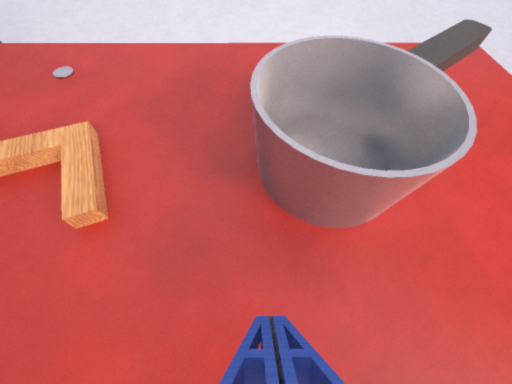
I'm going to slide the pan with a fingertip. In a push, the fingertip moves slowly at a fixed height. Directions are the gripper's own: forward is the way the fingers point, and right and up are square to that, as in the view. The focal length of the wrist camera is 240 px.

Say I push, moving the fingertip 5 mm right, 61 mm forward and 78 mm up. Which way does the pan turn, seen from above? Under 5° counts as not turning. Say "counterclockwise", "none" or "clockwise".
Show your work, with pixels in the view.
The push goes from (270, 323) to (272, 145).
In the view, it goes mostly up.
The center of mass is at (341, 137). Projected to the push's height, it's at (345, 128).
The push's line passes left of the center of mass.
Pushing up, left of the center of mass, turns it clockwise.
Answer: clockwise

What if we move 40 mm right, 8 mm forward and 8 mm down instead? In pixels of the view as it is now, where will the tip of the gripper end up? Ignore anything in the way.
(356, 329)
